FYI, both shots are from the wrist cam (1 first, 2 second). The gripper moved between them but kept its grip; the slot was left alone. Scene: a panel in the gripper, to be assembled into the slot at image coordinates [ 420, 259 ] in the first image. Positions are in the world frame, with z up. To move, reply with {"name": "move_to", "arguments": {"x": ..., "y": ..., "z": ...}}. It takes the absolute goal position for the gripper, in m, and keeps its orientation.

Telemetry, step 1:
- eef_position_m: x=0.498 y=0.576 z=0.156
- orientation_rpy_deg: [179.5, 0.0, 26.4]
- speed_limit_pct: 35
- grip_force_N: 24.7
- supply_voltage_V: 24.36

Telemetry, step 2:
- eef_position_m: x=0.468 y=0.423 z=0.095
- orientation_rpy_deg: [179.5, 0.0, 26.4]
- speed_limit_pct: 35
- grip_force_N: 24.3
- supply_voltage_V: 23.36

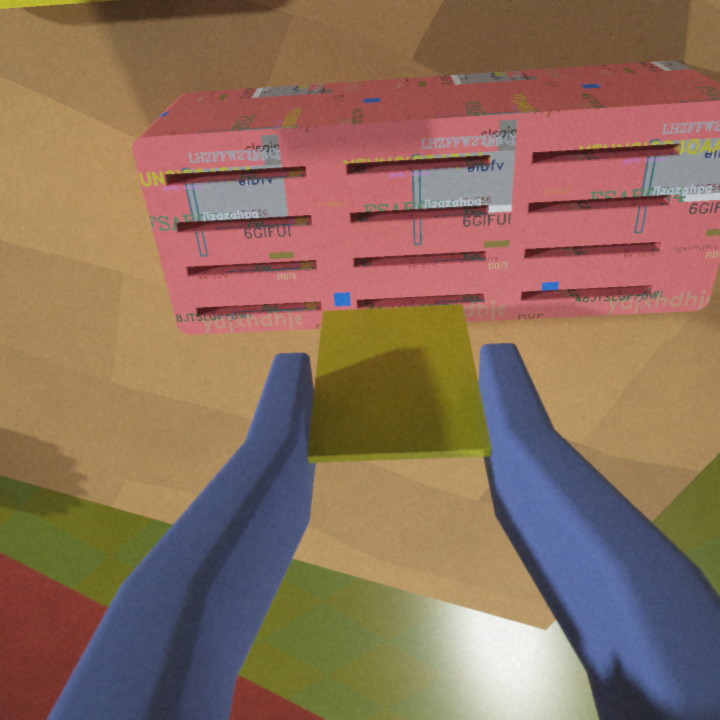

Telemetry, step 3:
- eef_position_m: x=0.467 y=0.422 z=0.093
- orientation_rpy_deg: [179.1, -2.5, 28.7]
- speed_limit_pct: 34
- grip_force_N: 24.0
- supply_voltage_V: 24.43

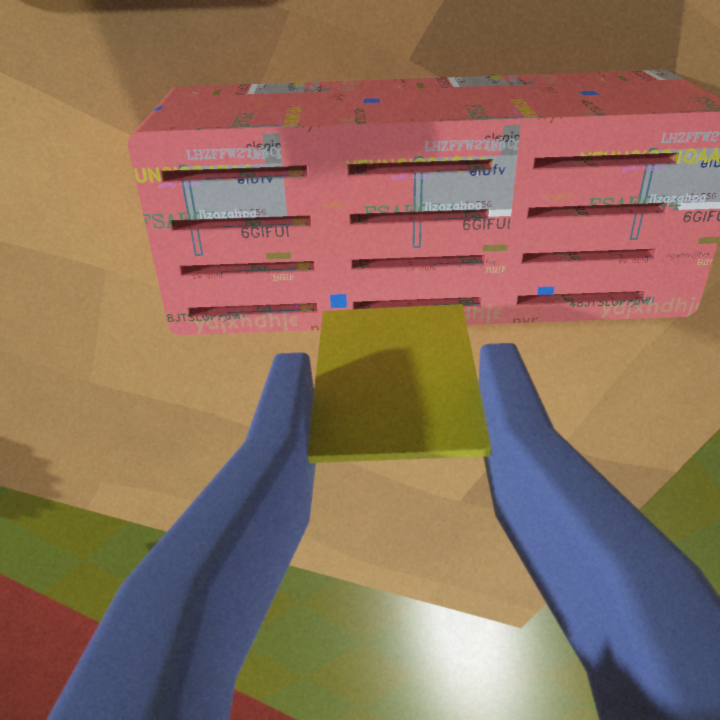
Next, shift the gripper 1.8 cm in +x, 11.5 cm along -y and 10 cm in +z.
{"name": "move_to", "arguments": {"x": 0.485, "y": 0.307, "z": 0.193}}
